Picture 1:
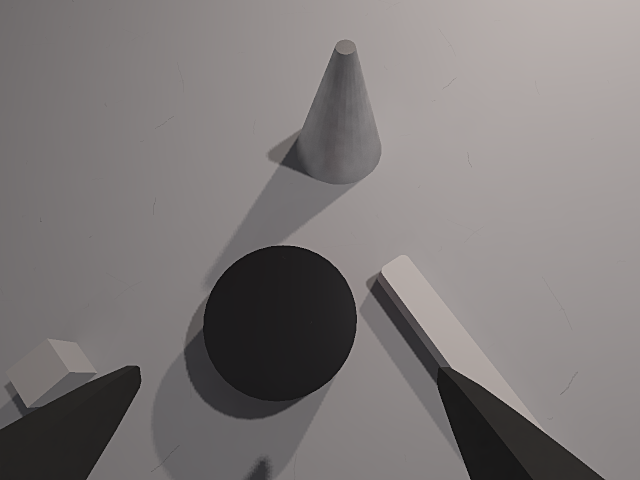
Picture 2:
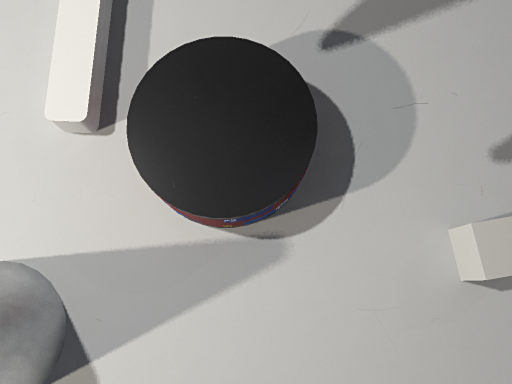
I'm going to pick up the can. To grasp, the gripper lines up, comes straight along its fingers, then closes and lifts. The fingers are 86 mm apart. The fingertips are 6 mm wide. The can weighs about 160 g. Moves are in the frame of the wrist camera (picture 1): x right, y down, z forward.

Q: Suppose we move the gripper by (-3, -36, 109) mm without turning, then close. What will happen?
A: A finger catches its edge, and pushes it aside.
